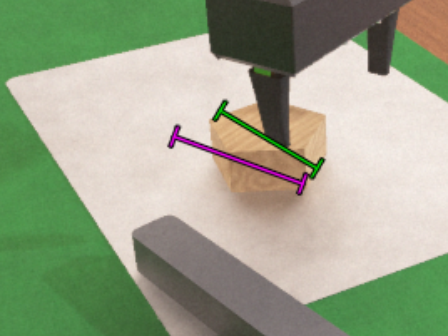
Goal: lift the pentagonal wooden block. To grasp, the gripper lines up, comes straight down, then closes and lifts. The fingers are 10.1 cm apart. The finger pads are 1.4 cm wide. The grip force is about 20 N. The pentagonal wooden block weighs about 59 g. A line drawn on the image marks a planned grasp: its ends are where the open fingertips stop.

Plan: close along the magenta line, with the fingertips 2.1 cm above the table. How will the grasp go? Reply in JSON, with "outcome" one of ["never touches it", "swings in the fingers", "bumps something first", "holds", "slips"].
{"outcome": "slips"}
